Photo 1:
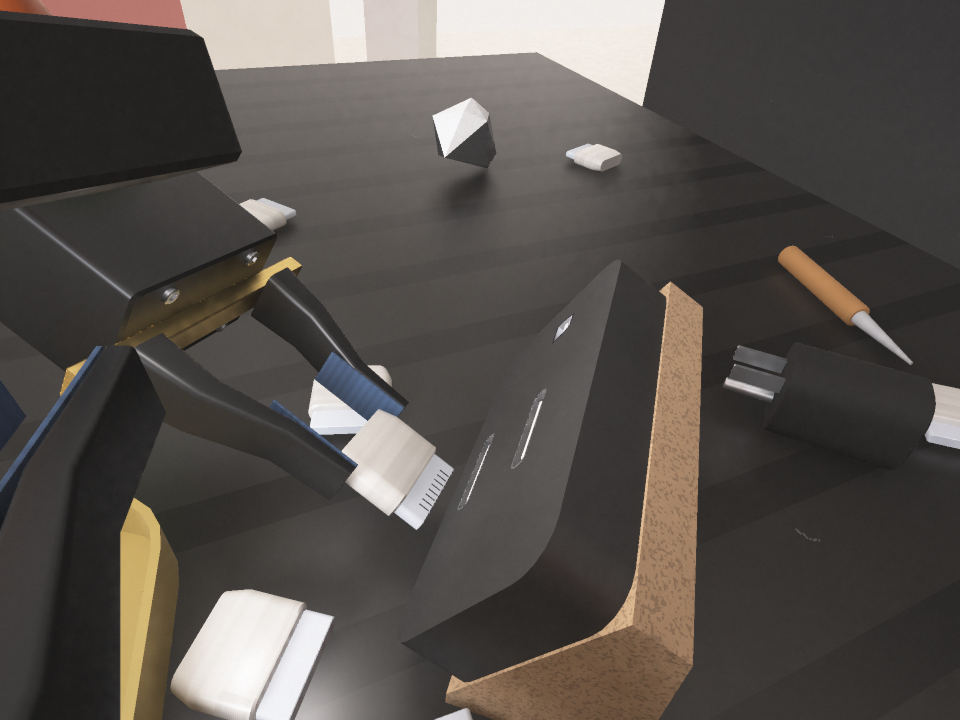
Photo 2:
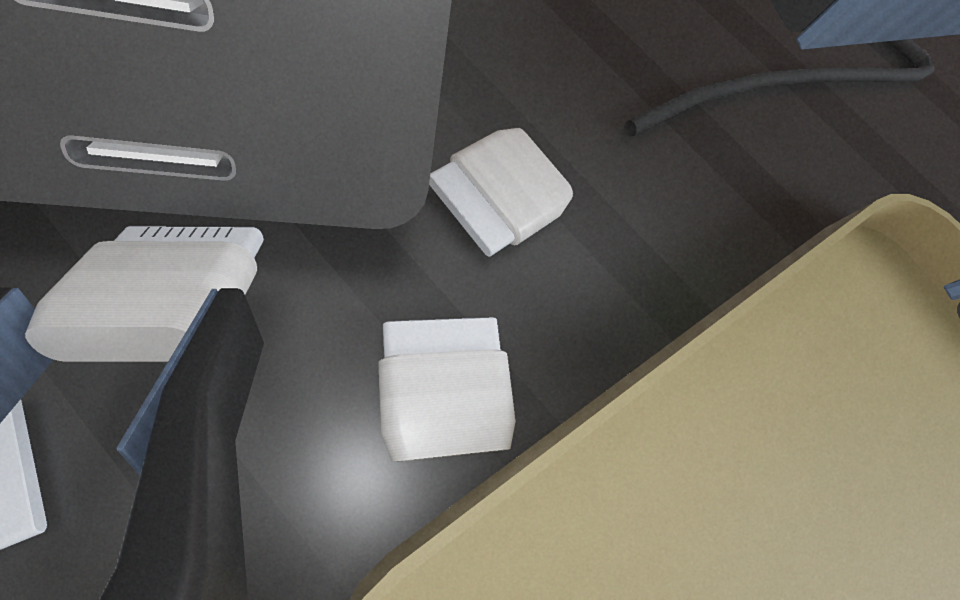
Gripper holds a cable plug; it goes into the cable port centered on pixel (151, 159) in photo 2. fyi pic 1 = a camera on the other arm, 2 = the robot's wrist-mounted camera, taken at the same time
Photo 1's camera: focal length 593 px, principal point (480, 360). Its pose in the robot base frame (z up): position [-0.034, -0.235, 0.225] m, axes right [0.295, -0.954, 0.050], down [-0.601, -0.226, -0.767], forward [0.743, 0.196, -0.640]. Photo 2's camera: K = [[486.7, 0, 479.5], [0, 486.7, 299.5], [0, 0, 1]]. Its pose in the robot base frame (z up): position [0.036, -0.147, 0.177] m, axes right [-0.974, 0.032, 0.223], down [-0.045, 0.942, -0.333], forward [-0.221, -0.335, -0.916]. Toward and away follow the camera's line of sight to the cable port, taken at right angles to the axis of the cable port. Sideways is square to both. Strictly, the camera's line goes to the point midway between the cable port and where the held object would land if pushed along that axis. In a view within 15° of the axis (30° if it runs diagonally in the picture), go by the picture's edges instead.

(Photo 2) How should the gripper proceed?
Tilt the cable plug's rear end 4° right and 6° closer to the camera, pivoting on its leading end. Roll it 9° clockwise, as seen from its rear end. Shift the cable plug 13 mm left and 8 mm closer to the camera. Then push it straight in.
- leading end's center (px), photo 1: (436, 498)
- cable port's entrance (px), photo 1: (476, 469)
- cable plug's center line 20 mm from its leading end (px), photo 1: (385, 457)
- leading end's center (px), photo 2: (195, 234)
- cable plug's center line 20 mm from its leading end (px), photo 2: (148, 298)
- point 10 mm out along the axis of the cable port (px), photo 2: (131, 183)
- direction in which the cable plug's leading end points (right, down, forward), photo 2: [-0.02, -0.67, 0.74]
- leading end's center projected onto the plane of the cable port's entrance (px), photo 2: (200, 225)
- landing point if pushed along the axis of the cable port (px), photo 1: (446, 504)
